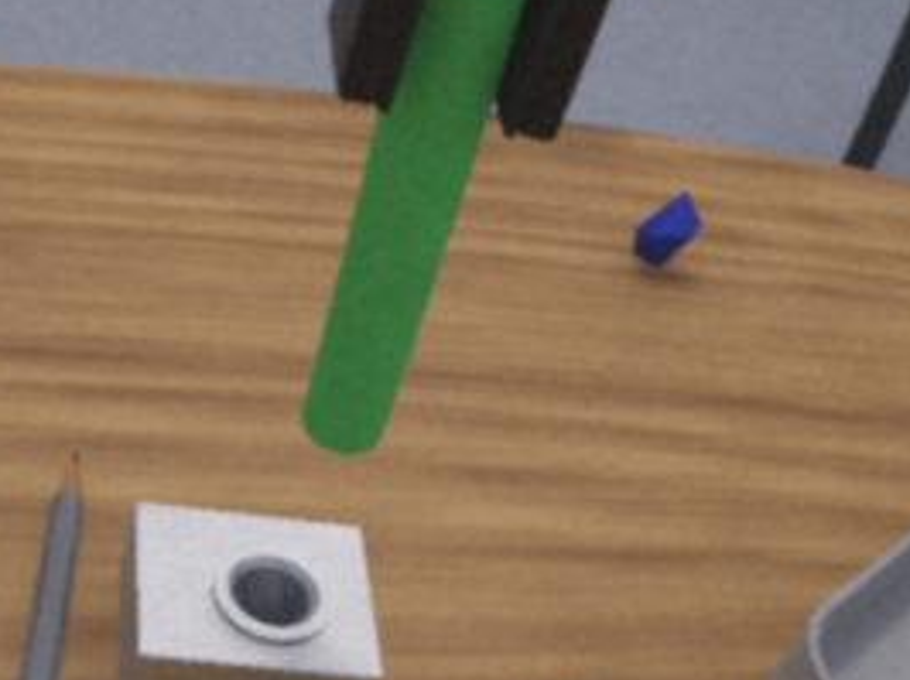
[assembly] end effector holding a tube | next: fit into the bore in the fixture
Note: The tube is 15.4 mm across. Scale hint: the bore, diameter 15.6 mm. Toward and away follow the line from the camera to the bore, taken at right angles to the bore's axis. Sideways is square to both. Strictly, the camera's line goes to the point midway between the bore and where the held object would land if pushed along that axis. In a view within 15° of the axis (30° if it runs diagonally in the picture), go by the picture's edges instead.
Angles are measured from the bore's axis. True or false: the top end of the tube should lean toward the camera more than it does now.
False

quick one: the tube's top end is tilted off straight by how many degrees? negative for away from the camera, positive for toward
+11.3°

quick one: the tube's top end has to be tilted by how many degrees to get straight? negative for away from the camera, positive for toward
-11.3°

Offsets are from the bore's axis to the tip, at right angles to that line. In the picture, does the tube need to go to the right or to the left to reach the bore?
It needs to go to the left.

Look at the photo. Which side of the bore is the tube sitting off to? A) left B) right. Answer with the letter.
B

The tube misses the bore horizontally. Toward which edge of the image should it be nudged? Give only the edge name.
left

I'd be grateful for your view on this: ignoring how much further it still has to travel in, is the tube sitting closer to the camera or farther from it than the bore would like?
farther

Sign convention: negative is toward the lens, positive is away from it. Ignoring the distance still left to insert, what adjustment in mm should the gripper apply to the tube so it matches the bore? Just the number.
-6
